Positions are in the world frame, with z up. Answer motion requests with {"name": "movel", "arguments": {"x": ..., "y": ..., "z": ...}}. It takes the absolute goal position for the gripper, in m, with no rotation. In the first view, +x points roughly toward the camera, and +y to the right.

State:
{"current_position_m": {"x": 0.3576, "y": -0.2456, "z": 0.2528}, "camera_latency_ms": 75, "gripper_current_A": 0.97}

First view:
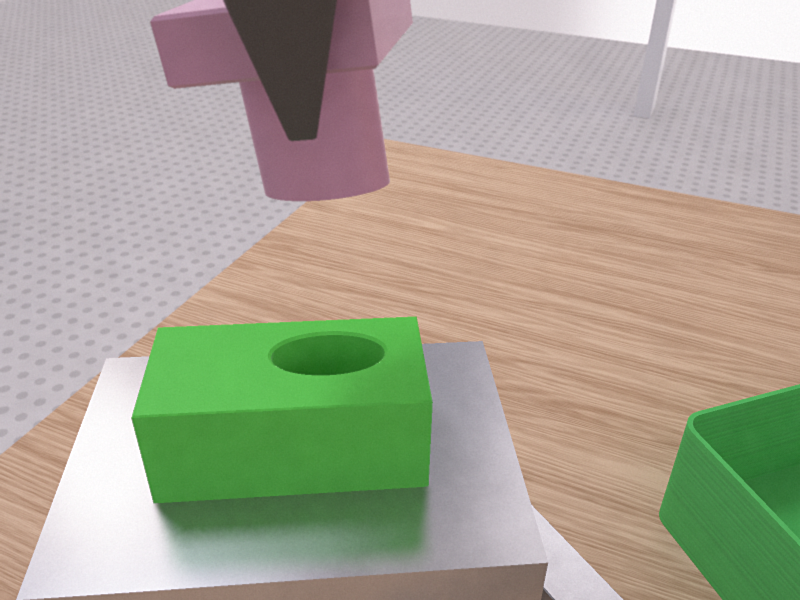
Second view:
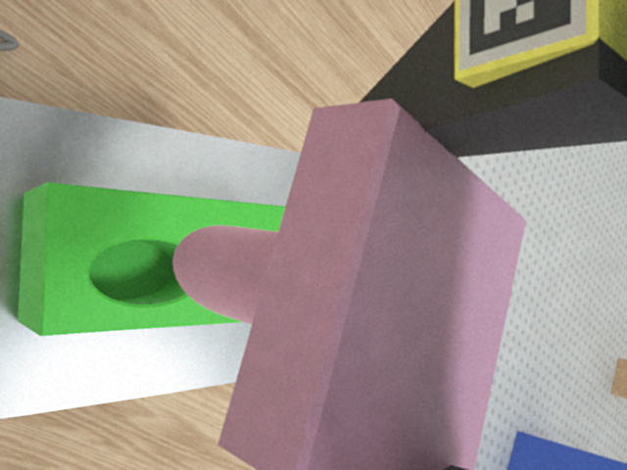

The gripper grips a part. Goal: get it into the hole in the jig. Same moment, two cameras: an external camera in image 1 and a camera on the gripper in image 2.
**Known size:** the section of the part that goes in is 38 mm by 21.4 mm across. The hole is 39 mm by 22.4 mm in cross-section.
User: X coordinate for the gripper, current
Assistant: 0.3576

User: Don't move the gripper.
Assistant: {"name": "movel", "arguments": {"x": 0.3576, "y": -0.2456, "z": 0.2528}}
